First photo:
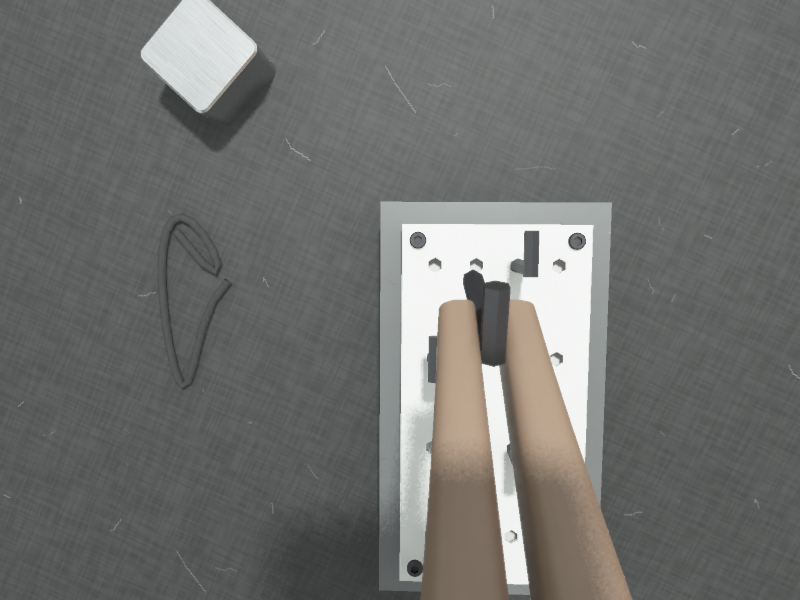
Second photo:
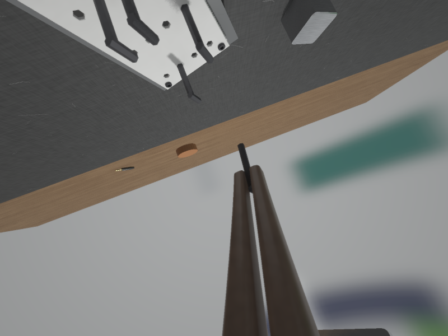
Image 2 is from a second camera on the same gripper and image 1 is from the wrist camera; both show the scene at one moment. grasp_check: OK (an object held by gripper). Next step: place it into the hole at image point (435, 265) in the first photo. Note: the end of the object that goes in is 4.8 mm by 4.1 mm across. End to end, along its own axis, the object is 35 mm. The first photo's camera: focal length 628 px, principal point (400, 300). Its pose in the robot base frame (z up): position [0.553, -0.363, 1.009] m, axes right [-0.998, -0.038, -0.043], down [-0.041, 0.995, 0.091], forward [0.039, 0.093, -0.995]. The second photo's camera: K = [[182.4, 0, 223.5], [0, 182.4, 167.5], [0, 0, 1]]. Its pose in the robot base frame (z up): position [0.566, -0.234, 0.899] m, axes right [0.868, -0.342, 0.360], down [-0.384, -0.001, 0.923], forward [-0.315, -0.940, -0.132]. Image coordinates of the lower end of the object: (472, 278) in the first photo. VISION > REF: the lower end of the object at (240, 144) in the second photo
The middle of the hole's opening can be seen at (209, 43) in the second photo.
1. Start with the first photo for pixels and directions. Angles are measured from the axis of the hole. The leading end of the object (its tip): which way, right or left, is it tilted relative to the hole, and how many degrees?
Left, 2°
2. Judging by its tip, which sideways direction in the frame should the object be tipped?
Right
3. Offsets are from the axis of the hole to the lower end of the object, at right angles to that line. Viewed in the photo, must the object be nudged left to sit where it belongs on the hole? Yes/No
Yes
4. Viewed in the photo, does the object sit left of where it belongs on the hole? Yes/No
No
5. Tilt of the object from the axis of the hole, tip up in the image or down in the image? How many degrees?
18° up
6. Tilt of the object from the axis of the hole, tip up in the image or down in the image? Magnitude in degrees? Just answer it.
18° up
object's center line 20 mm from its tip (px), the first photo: (483, 317)
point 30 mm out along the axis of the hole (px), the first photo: (436, 268)
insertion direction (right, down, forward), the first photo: [0.04, -0.09, 0.99]
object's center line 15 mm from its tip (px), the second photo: (245, 164)
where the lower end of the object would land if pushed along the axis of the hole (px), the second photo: (201, 49)
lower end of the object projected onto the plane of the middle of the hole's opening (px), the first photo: (456, 265)
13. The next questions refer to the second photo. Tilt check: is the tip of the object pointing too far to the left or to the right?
right
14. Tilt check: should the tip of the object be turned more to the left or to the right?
left
